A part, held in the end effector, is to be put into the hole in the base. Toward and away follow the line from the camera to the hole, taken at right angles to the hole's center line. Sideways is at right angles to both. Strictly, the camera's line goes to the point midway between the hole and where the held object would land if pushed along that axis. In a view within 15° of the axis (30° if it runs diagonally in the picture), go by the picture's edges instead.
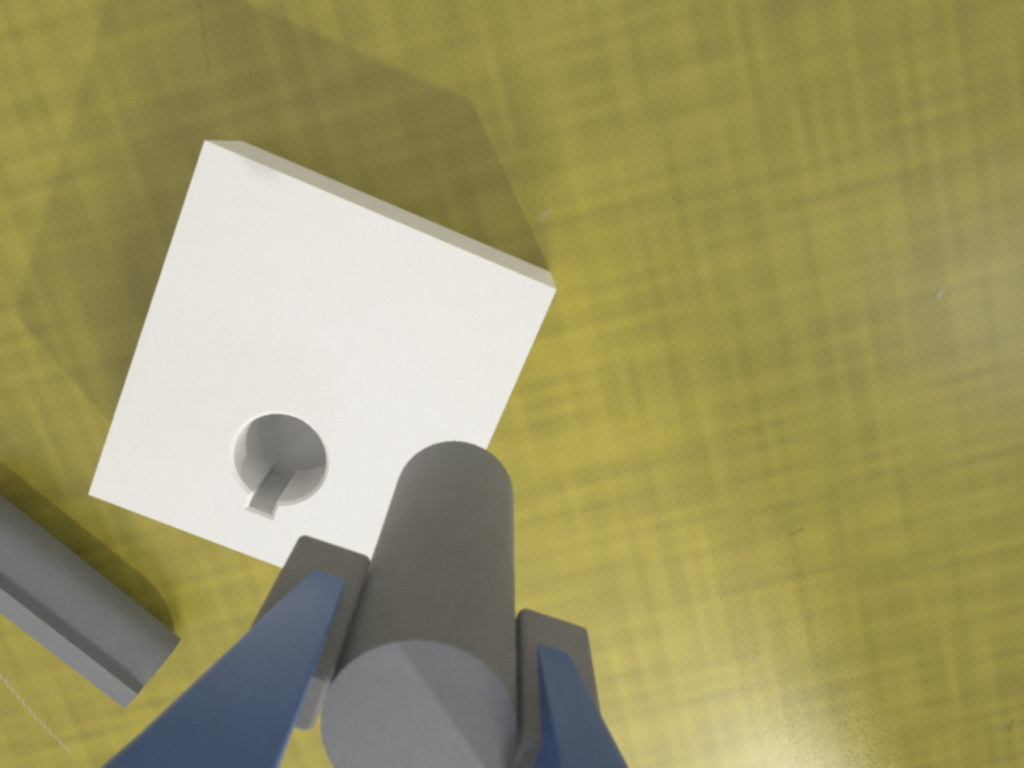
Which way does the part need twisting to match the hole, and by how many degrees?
Clockwise, 3°

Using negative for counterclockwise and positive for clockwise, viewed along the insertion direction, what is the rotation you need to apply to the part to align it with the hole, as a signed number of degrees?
+3°

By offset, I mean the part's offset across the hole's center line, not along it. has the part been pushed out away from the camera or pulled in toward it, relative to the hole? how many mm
pulled in toward the camera, 25.5 mm

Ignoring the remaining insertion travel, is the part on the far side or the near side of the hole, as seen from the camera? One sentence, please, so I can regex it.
It is on the near side.

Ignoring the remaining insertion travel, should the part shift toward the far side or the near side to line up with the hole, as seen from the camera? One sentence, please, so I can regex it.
It should shift toward the far side.

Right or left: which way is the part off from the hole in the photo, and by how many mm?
Right, 33.6 mm

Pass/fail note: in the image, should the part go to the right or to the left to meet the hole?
To the left

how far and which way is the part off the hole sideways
33.6 mm right
